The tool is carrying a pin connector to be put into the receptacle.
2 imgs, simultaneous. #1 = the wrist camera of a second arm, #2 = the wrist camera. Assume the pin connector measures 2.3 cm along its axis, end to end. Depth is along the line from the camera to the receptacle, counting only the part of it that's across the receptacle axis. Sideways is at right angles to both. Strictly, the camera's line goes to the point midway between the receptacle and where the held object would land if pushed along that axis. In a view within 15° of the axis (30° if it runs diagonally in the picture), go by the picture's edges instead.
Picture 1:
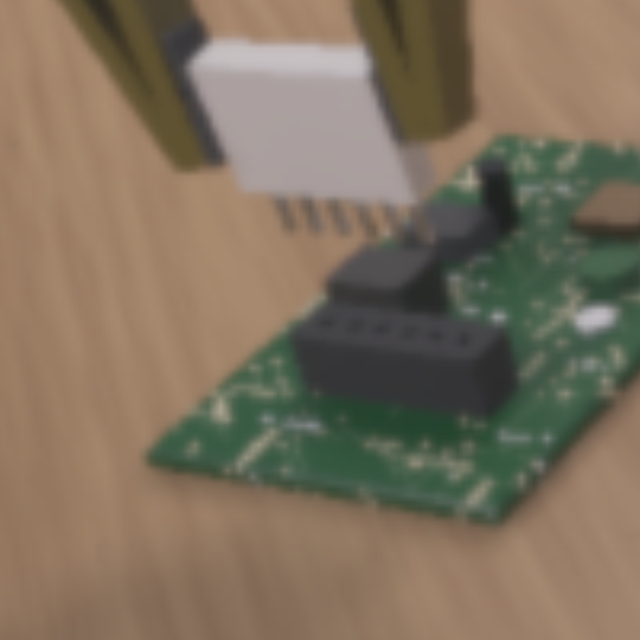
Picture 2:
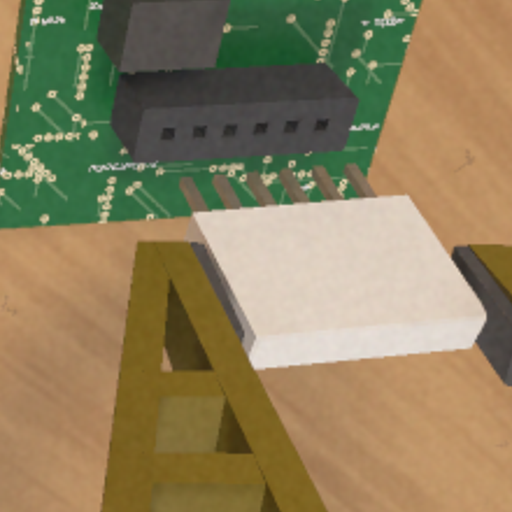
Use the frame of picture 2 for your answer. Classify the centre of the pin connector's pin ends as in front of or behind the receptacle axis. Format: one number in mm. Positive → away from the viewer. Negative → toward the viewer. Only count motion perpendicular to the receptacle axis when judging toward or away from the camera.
-3
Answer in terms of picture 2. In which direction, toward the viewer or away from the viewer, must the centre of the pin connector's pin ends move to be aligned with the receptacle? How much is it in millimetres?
away, 3 mm
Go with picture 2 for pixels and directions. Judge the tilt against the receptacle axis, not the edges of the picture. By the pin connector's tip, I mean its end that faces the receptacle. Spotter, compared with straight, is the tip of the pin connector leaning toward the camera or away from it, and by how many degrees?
Toward the camera, 6°
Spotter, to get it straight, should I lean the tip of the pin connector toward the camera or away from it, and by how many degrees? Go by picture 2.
Away from the camera, 6°
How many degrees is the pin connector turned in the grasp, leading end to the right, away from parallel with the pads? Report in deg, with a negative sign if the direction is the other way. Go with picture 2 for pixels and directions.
-9
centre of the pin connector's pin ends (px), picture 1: [359, 235]
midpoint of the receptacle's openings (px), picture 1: [395, 330]
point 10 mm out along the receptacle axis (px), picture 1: [372, 247]
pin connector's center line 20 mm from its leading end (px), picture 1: [294, 77]
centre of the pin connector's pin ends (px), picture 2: [267, 174]
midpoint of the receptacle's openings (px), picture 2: [246, 130]
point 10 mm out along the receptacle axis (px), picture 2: [287, 183]
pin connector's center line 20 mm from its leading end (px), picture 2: [355, 323]
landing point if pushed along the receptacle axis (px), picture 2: [225, 119]
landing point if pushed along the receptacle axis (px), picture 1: [383, 319]
